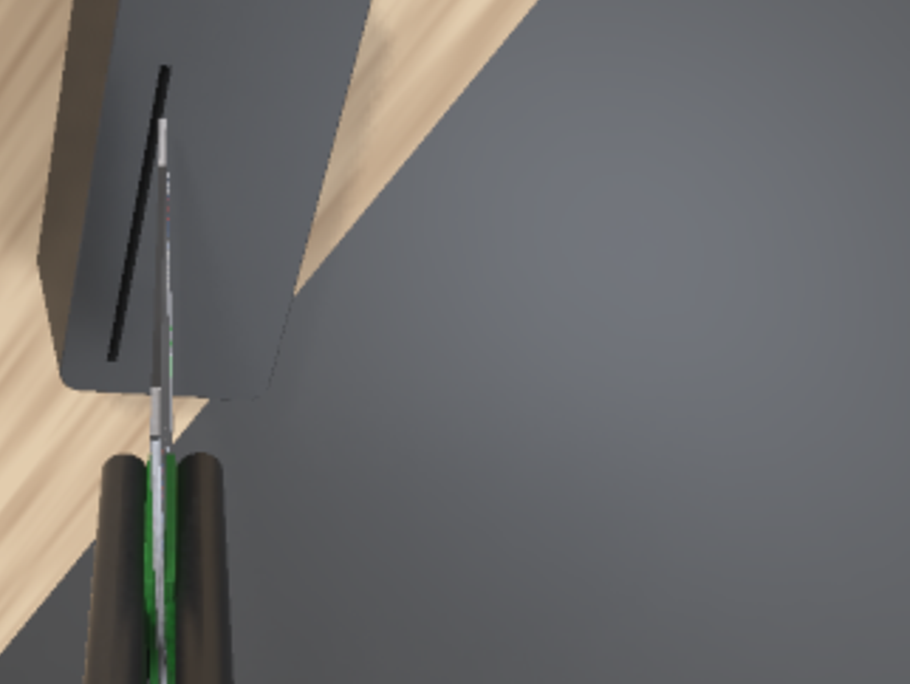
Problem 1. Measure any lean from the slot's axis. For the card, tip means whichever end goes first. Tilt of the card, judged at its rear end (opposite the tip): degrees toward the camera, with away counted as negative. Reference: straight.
5°

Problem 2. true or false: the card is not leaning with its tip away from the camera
false

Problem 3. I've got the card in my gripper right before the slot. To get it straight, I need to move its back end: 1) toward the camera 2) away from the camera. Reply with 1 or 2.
2

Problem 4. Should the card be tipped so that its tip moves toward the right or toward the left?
Its tip should move toward the left.

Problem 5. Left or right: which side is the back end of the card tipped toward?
Left

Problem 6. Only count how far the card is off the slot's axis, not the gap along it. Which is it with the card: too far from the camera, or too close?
Too far from the camera, 4.6 mm.

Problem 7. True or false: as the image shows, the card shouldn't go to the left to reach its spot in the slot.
False

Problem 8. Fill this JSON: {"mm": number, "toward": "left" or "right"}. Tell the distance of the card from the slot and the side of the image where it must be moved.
{"mm": 1.6, "toward": "left"}

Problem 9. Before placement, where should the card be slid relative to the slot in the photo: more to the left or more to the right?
It should be slid more to the left.

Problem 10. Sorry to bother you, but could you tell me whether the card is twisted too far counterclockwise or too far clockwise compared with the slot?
Counterclockwise

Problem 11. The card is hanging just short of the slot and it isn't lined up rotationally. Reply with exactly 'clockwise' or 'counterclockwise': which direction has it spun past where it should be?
counterclockwise
